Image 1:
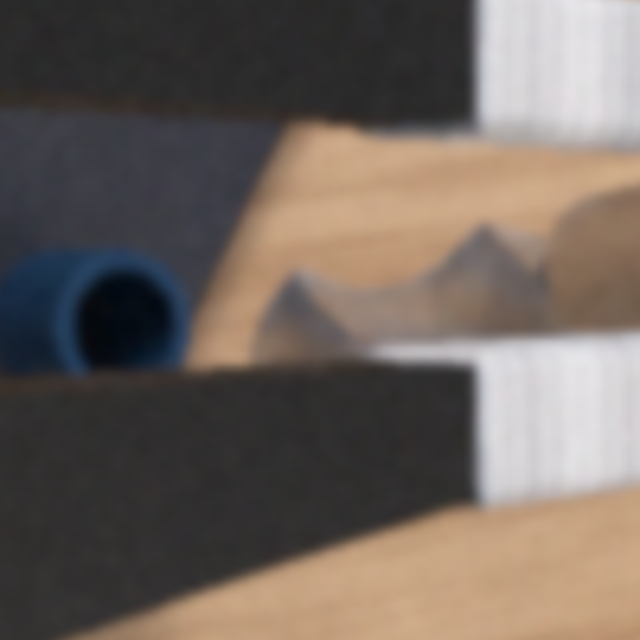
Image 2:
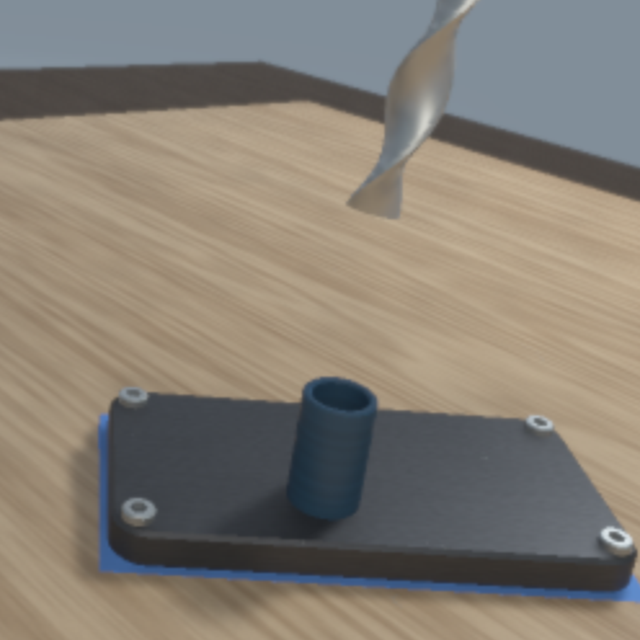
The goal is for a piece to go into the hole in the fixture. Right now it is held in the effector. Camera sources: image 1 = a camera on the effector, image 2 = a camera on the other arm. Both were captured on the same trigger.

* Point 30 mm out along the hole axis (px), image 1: [233, 337]
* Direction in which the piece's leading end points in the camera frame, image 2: [-0.29, 0.90, 0.31]
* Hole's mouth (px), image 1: [125, 328]
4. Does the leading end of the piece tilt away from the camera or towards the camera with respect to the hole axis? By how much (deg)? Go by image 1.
Towards, 6°
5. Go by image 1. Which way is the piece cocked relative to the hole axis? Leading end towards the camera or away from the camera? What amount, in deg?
Towards, 6°
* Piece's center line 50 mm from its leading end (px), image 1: [619, 269]
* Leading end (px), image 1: [278, 341]
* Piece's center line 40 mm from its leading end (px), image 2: [446, 20]
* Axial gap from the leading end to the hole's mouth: 40.7 mm
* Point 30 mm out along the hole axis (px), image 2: [364, 261]
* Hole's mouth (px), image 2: [340, 394]
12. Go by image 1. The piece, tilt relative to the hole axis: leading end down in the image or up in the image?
Down
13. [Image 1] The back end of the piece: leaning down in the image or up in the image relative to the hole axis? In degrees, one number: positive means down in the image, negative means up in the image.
-8
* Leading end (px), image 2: [372, 211]
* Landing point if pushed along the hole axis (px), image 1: [124, 328]
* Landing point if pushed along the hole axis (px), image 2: [340, 394]
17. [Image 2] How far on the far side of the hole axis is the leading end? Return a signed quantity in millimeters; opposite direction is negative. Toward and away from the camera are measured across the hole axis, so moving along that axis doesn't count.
0.1
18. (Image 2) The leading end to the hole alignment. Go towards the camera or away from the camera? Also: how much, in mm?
Towards, 0.1 mm
